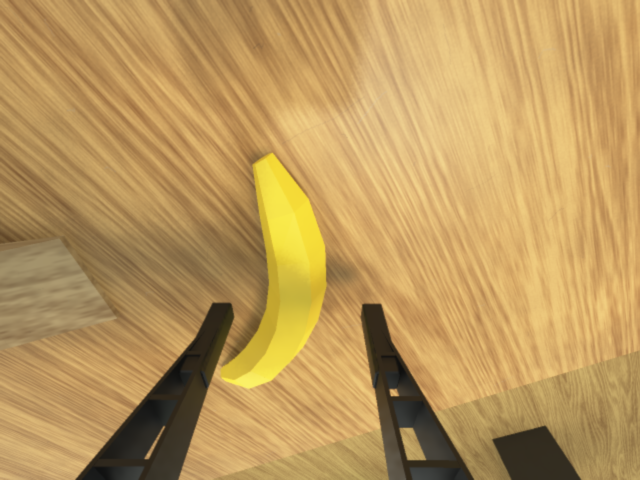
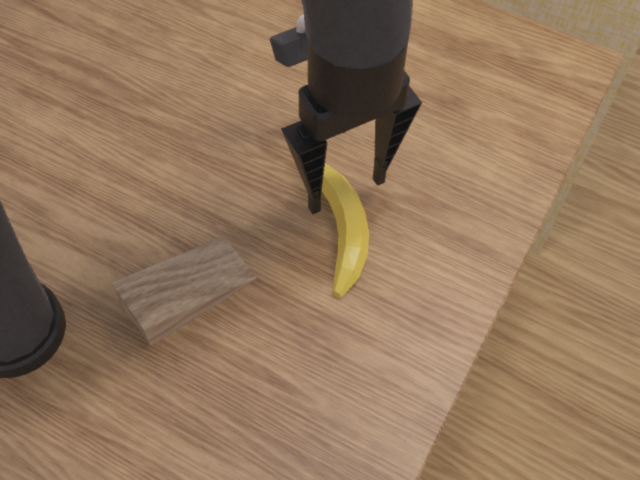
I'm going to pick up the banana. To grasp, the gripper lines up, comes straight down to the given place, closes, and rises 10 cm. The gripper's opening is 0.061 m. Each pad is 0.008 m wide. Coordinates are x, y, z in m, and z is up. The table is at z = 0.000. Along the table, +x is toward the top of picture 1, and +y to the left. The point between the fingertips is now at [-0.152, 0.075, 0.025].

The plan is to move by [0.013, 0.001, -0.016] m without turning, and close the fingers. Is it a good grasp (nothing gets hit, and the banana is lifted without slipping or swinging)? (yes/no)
yes

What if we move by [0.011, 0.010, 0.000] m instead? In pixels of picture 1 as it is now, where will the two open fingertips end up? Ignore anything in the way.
[208, 292] and [341, 293]
